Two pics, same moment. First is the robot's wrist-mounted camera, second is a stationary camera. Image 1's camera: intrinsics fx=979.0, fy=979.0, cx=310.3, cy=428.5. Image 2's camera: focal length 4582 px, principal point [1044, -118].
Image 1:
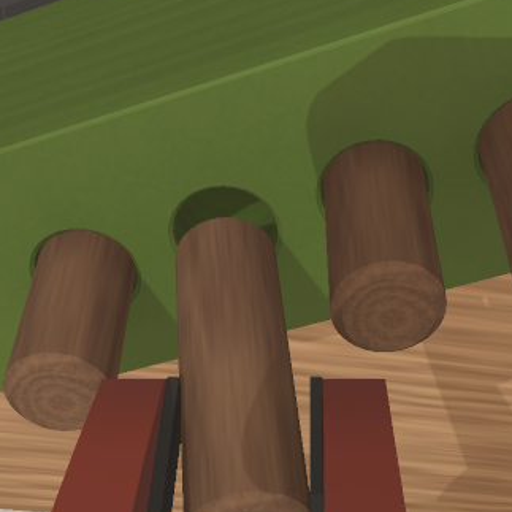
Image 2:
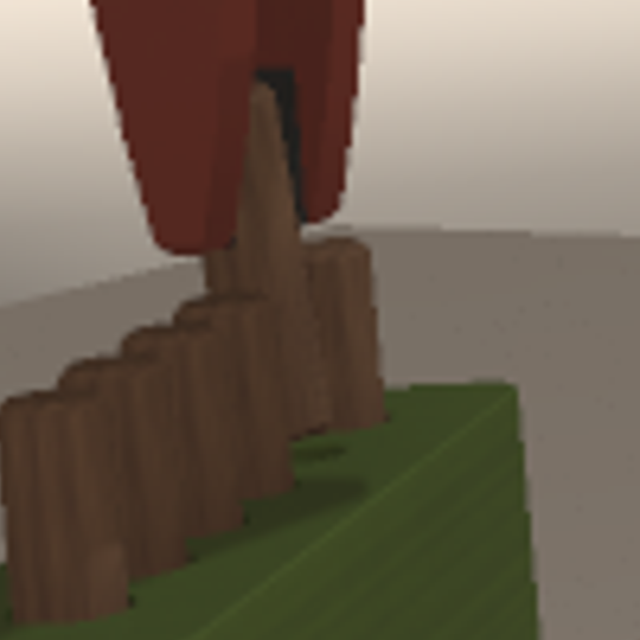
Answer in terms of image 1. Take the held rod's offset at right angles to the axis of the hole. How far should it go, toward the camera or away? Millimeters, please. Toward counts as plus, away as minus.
+1 mm
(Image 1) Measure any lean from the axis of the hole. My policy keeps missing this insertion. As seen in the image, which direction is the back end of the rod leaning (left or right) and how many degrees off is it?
Right, 6 degrees
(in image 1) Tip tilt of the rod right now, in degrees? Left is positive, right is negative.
+6°
